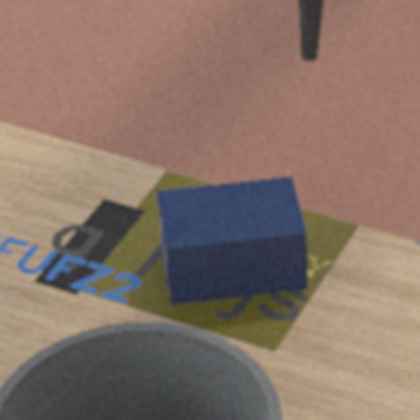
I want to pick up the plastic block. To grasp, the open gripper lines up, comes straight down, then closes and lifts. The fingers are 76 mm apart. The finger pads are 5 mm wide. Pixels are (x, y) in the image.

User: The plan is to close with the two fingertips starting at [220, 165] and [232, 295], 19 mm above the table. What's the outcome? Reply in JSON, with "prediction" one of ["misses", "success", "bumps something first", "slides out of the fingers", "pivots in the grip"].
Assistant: {"prediction": "success"}
